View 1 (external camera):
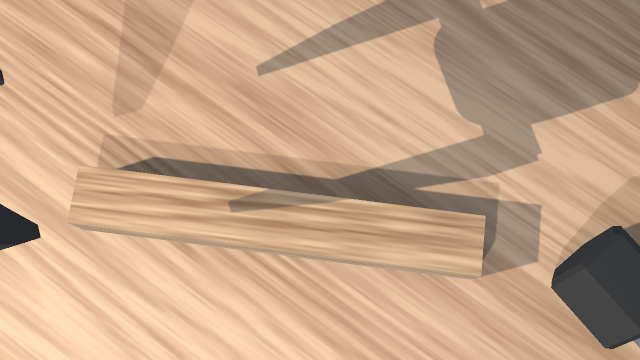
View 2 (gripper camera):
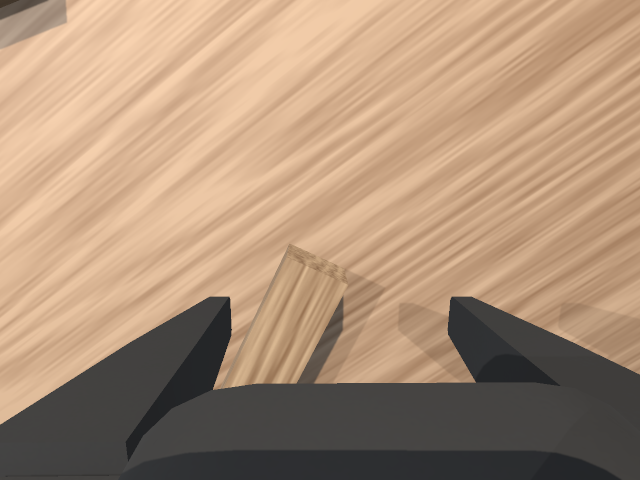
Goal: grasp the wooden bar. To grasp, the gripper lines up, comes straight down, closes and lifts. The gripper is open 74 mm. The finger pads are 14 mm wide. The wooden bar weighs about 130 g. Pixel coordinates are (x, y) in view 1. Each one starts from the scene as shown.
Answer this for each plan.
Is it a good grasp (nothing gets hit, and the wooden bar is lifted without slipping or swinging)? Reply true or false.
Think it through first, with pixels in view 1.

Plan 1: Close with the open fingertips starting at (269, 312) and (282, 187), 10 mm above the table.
Way in: clear.
The fingers overlap it by 18 mm from their tips.
Width at the pads: 34 mm
Once gripped, the pads press on it head-on.
Weight: about 130 g
Center of mass: (277, 223), 1 mm horizontally from the middle of where it's gripped
The pads can hold that.
Answer: true

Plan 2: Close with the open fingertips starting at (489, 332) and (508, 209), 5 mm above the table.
Way in: clear.
Between the pads: nothing. They close 8 mm to the side of it.
Answer: false

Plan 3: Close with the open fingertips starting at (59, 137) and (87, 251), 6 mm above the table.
Way in: clear.
The fingers overlap it by 22 mm from their tips.
They meet a corner or a slope.
That's too steep for friction to hold.
Answer: false
